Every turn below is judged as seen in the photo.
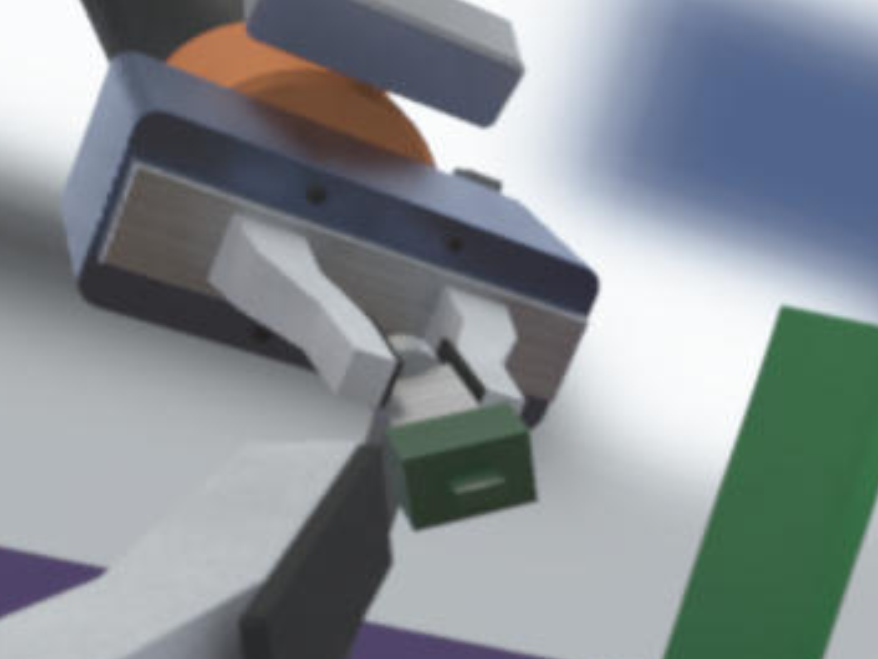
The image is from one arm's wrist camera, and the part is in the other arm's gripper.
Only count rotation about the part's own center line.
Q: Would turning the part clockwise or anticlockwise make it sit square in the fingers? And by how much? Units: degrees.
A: Clockwise, 30 degrees
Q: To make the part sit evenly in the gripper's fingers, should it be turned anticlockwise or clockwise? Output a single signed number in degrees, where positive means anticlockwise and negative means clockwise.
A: -30
